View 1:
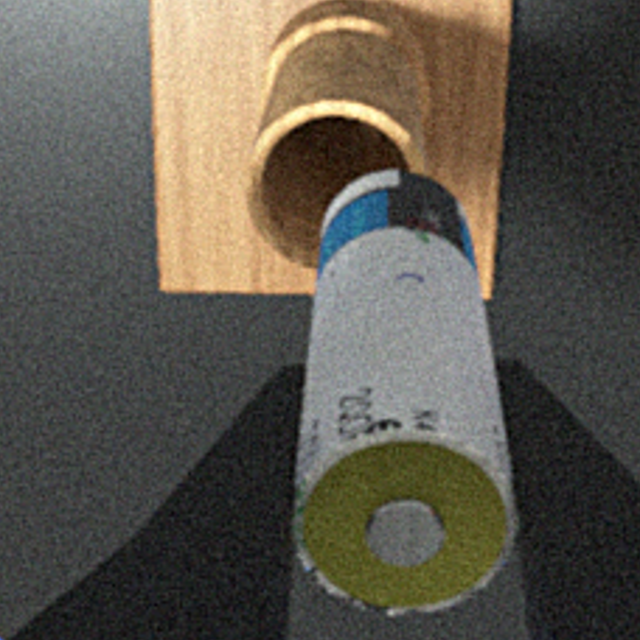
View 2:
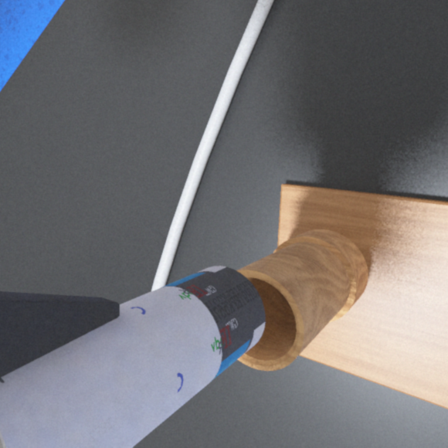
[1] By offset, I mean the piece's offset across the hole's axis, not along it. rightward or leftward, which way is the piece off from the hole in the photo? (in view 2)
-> rightward
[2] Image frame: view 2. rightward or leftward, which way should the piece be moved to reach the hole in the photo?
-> leftward
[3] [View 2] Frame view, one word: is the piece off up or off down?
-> up
